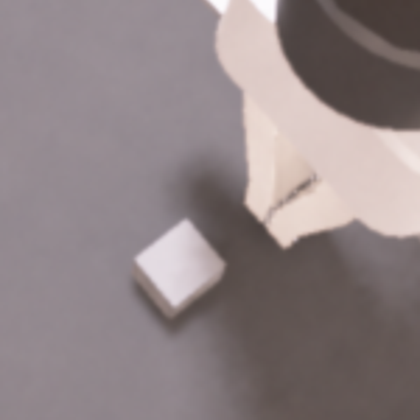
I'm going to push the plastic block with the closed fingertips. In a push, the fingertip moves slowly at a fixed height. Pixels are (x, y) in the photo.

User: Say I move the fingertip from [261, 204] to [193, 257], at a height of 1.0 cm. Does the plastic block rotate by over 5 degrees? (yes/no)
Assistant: no
